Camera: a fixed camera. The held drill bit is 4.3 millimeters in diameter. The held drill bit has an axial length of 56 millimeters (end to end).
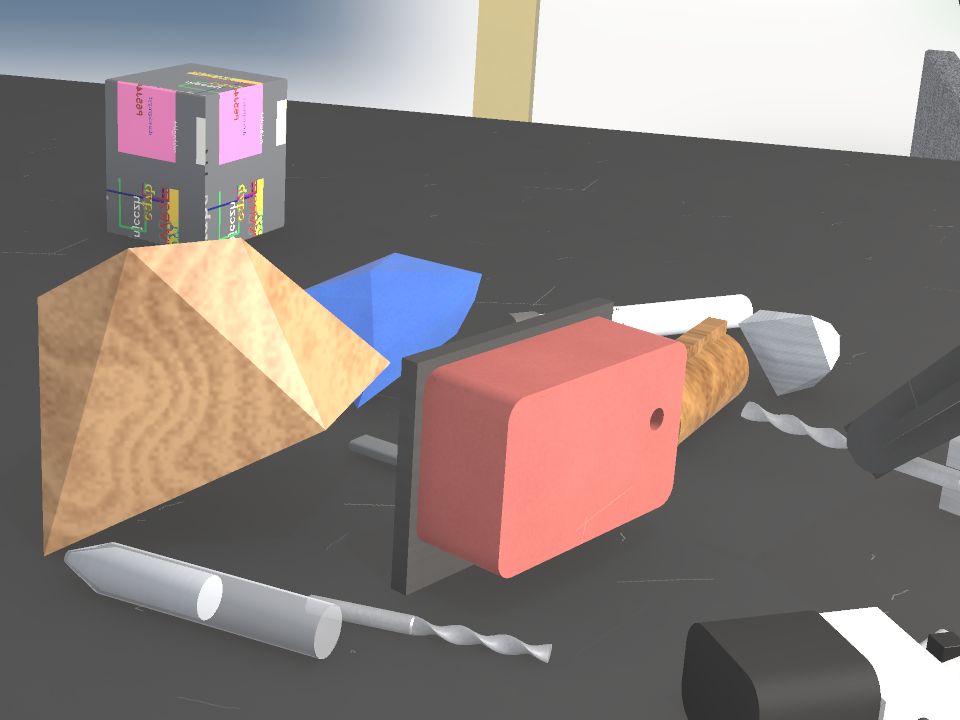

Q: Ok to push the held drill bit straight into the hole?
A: Not yet. Move the held drill bit 9.1 mm toward the bottom of the picture and 3.2 mm toward the viewer. Then guide it straight in.
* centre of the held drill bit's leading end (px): (745, 409)
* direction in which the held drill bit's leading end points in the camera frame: [-0.73, -0.26, 0.62]
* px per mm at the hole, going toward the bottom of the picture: 4.2
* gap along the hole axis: 20.1 mm
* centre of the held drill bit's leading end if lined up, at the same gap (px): (726, 443)
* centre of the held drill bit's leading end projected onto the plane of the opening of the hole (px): (675, 385)
